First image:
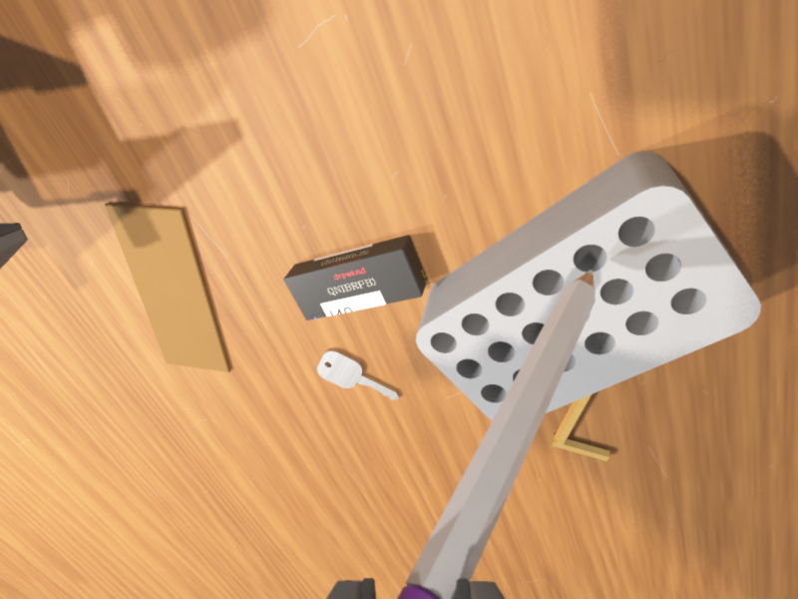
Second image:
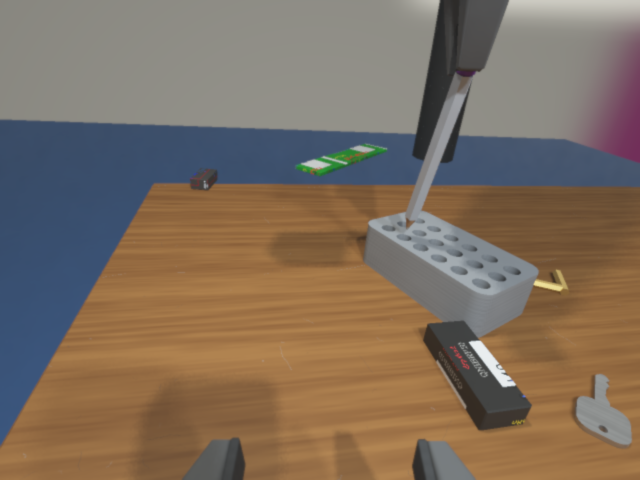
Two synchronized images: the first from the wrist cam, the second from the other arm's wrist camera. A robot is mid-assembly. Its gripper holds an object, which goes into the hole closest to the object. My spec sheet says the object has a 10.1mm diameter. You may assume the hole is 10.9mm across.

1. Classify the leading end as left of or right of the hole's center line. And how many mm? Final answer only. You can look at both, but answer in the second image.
right, 1 mm
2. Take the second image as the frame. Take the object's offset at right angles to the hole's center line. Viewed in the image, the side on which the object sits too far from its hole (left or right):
Right
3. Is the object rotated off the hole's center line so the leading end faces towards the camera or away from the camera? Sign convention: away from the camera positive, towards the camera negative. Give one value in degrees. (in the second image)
17
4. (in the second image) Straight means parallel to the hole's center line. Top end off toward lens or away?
toward
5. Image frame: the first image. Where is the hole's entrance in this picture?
(590, 258)
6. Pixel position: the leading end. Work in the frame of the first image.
(591, 271)
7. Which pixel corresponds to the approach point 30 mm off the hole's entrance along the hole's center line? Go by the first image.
(598, 309)
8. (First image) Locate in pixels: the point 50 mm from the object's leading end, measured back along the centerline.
(542, 369)
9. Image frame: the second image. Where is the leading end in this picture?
(406, 229)
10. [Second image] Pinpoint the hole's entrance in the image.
(403, 237)
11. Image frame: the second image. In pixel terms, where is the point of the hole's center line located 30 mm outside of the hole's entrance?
(411, 199)
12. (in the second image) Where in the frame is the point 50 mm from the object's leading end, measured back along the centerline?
(427, 173)
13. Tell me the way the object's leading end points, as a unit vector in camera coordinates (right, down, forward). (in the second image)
[-0.09, 0.70, 0.71]
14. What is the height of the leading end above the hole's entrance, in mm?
7 mm
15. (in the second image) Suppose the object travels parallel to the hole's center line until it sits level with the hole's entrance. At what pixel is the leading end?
(405, 237)
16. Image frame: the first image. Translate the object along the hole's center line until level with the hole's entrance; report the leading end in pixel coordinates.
(589, 260)
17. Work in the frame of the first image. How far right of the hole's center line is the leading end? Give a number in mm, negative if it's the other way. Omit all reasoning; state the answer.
0
